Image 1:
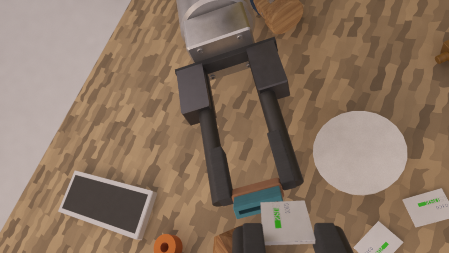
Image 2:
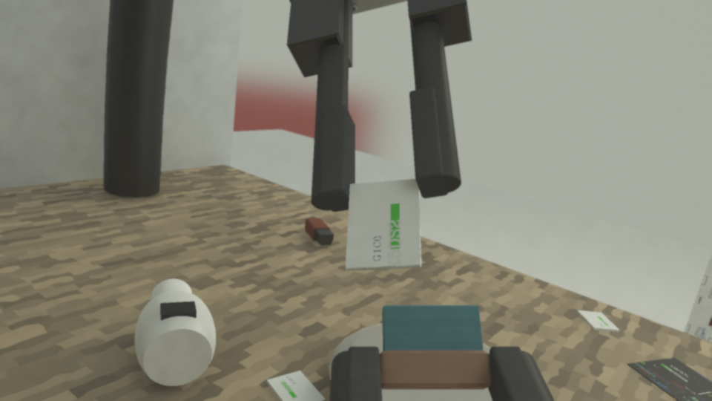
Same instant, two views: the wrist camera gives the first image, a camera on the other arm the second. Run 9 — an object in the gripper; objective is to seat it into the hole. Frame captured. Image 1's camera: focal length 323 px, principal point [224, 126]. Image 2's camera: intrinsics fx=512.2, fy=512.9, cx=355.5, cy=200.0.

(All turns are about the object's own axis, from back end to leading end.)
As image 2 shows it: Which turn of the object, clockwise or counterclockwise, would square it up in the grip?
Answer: counterclockwise
